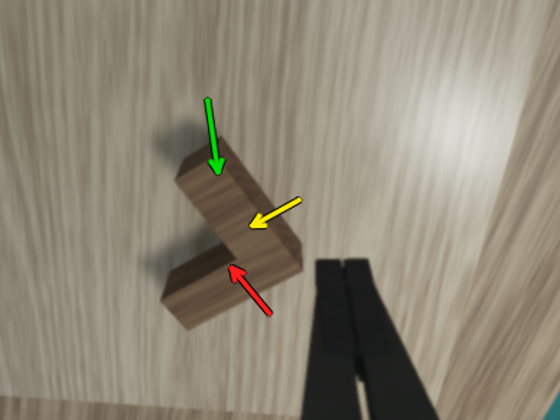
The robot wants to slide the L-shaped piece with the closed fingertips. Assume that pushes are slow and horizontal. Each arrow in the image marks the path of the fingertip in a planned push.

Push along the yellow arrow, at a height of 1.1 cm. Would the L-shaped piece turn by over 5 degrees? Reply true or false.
false
